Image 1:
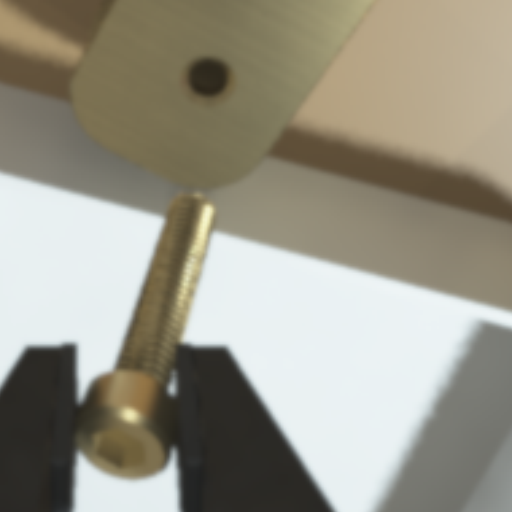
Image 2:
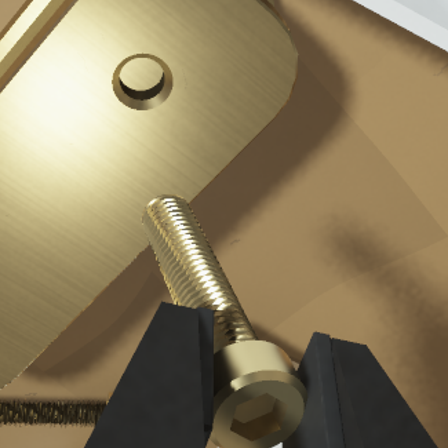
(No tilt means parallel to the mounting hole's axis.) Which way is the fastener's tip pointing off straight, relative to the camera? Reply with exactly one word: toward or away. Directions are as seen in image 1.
toward
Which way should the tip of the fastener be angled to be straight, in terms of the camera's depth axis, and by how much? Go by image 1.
Away from the camera, 4°
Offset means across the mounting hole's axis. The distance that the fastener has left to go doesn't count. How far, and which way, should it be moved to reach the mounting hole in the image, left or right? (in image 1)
1 mm right
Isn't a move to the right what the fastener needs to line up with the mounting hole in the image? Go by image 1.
Yes
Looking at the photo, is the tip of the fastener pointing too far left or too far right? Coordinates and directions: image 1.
It's pointing too far right.
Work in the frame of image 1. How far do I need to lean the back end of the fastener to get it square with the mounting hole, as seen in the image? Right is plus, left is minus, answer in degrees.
8°
